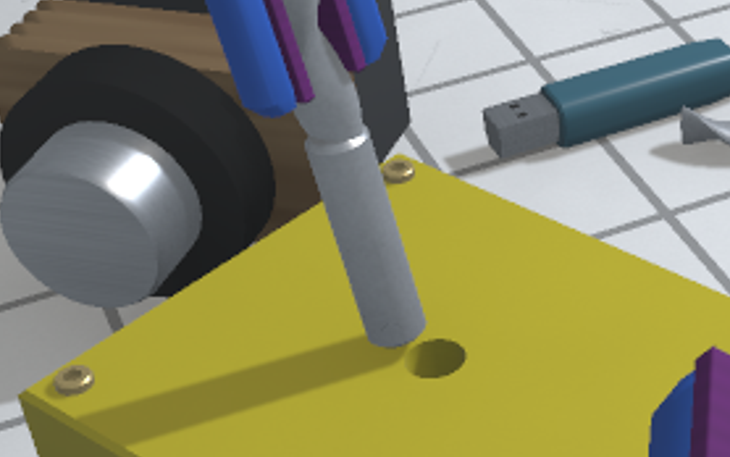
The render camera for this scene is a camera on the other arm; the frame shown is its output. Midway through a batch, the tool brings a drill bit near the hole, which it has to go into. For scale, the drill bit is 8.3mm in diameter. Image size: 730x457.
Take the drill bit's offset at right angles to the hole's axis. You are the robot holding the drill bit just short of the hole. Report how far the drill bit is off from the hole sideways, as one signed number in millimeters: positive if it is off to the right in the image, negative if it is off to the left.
-4 mm

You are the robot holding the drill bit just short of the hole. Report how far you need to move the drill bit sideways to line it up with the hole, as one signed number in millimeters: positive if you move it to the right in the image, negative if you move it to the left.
+4 mm

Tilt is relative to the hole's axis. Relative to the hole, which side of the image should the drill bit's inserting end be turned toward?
Left

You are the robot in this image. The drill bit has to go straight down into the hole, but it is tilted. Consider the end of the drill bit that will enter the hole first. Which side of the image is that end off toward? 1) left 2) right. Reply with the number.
2

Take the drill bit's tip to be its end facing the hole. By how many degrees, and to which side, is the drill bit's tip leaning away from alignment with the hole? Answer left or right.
6 degrees, right

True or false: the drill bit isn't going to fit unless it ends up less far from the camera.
True

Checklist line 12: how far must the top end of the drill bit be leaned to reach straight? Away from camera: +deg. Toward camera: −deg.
-4°
